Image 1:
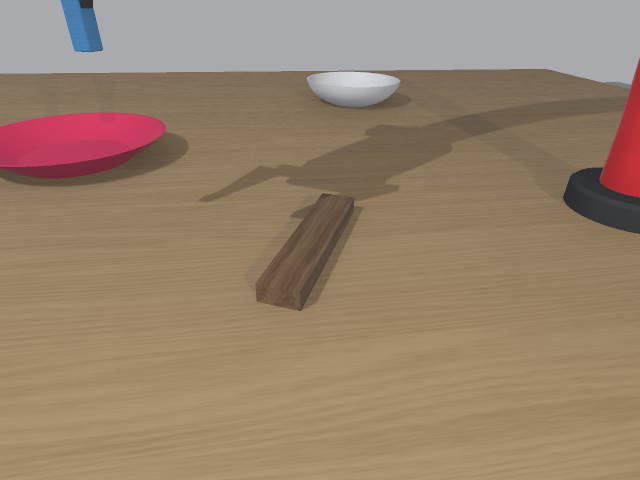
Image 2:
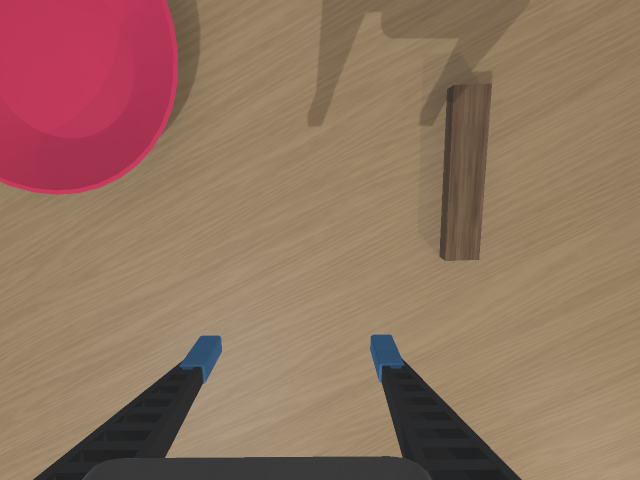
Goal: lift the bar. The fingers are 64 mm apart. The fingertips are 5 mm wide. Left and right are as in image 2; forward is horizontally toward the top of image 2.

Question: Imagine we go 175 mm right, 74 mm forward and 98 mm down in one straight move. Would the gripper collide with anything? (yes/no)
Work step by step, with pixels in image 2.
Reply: Path of the gripper's tip: [296, 343] to [560, 168]
Height above the table: 124 mm to 26 mm
Nothing is in the way.
Answer: no
